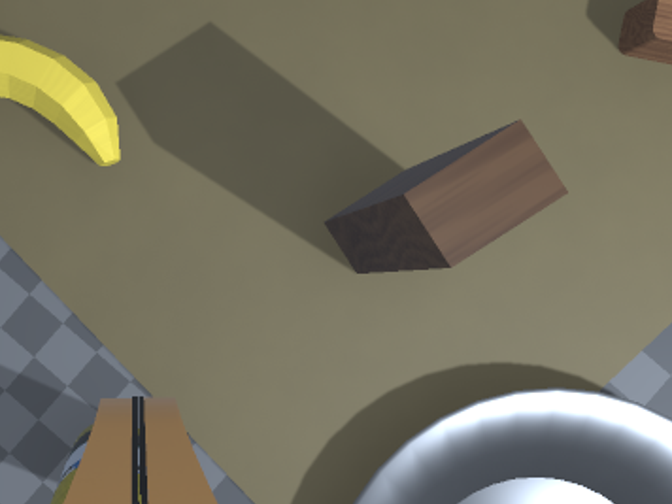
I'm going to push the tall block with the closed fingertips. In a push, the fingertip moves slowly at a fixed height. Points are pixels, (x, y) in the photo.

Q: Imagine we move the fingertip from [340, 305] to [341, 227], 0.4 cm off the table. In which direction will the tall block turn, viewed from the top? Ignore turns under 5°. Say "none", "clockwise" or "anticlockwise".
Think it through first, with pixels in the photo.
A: In the photo, it goes mostly up.
The center of mass is at [424, 210]. Projected to the push's height, it's at [384, 220].
The push's line passes left of the center of mass.
Pushing up, left of the center of mass, turns it clockwise.
Answer: clockwise
